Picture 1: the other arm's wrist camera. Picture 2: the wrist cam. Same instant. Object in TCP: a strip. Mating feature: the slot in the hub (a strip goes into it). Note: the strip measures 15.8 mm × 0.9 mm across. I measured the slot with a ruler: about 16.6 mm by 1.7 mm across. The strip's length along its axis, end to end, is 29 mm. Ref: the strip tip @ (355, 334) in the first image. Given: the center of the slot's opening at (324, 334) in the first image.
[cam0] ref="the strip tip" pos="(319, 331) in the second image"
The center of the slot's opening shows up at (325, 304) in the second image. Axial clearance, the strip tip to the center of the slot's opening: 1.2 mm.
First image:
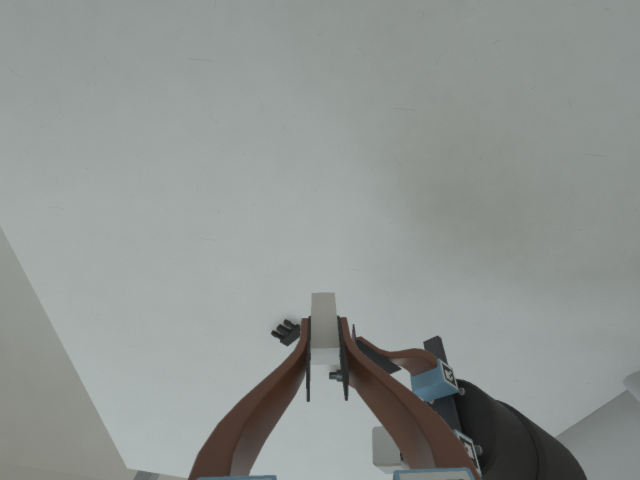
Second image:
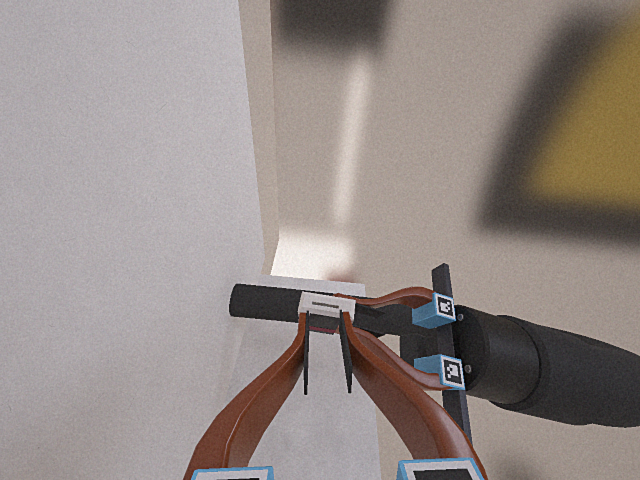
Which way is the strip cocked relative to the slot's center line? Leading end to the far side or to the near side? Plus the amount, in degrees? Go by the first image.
Far side, 6°

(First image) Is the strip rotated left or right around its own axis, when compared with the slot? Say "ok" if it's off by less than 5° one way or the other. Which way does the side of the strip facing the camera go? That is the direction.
ok

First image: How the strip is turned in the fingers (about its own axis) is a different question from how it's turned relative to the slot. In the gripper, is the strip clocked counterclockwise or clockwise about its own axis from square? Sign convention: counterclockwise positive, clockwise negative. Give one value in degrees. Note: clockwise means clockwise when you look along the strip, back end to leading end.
-9

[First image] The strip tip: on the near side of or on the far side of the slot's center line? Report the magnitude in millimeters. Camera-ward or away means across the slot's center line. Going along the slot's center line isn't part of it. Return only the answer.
Far side, 3 mm
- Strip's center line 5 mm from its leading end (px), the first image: (354, 340)
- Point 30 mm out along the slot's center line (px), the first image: (324, 364)
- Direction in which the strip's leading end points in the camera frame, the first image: [0.02, -0.87, -0.48]
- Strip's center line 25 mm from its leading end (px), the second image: (324, 318)
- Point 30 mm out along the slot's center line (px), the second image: (326, 284)
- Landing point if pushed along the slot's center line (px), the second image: (319, 332)
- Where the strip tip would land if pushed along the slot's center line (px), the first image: (355, 333)
